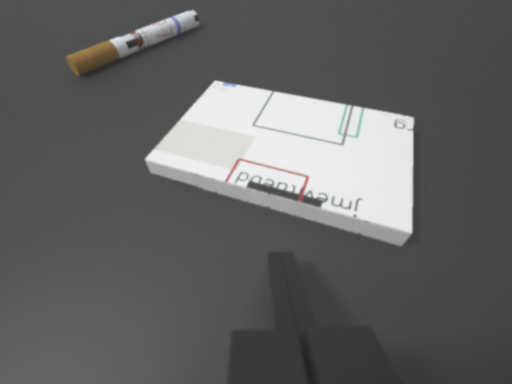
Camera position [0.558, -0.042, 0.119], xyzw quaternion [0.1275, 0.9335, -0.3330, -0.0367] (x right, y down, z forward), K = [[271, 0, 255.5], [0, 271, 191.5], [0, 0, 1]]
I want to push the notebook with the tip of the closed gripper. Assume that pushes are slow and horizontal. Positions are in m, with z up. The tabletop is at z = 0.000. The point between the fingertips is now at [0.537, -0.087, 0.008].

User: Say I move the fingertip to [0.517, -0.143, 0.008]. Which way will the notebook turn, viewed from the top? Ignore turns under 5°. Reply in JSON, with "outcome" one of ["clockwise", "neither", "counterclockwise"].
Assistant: {"outcome": "neither"}

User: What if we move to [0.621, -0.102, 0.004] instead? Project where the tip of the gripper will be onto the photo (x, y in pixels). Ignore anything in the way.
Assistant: [81, 286]

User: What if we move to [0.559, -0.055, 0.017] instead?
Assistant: [246, 361]

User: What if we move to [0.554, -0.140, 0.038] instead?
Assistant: [210, 141]
